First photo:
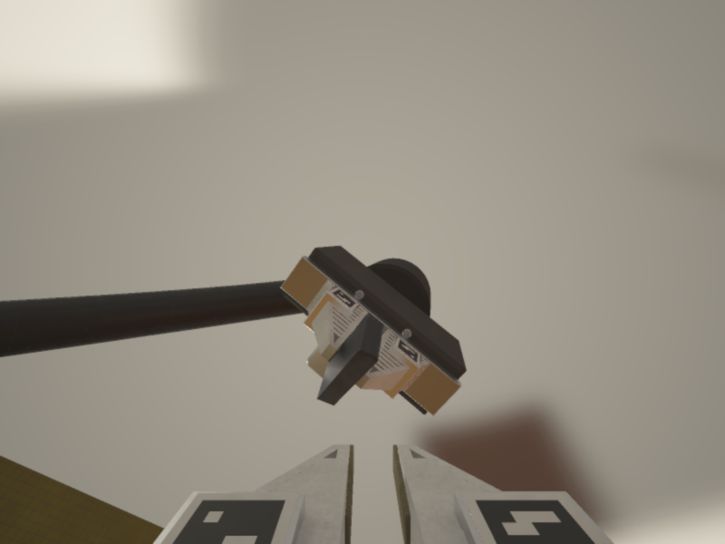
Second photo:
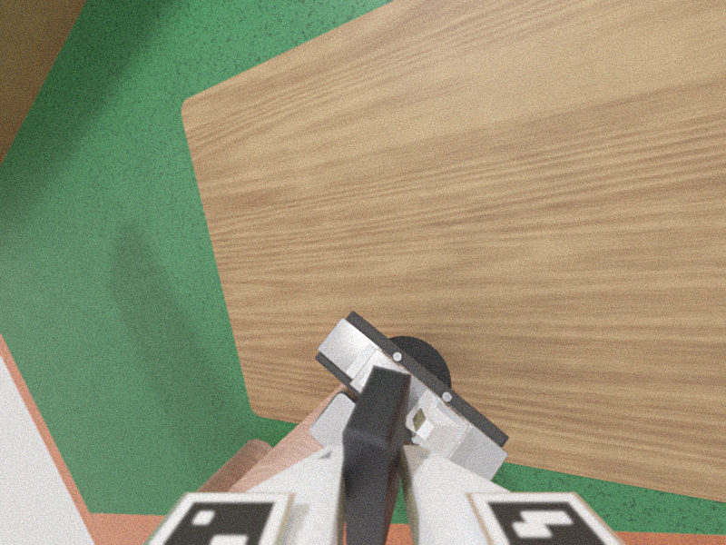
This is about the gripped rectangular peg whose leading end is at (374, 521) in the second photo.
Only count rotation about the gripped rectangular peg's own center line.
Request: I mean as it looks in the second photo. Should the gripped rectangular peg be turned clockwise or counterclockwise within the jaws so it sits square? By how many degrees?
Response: 20 deg counterclockwise
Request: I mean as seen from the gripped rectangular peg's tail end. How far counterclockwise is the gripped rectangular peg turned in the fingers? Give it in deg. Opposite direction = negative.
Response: -20
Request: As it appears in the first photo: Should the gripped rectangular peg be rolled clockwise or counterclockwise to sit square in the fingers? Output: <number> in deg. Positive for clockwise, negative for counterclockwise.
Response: 20
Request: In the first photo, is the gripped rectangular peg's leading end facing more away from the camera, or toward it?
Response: Toward
